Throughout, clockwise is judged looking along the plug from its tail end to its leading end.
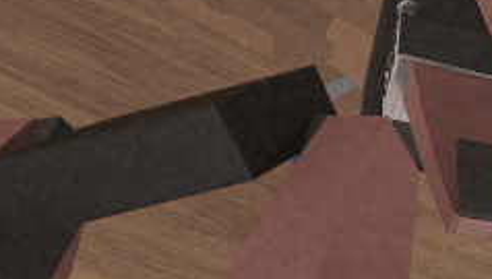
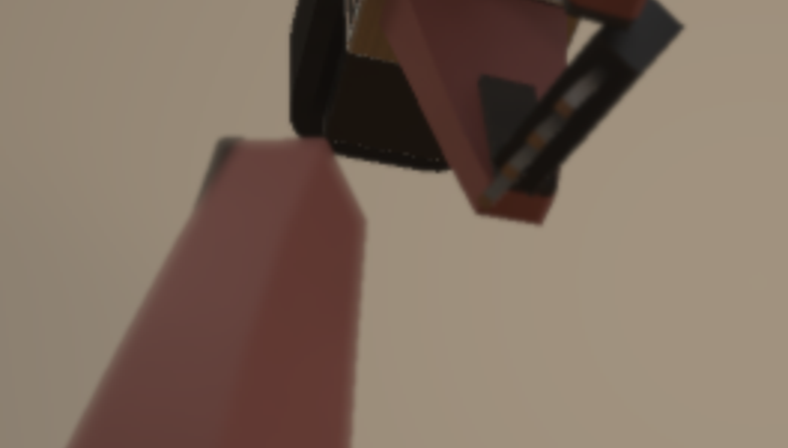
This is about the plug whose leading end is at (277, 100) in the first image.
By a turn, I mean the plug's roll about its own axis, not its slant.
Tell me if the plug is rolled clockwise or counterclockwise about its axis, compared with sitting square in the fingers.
Counterclockwise
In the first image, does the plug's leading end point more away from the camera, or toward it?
Away
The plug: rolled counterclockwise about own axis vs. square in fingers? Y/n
Yes
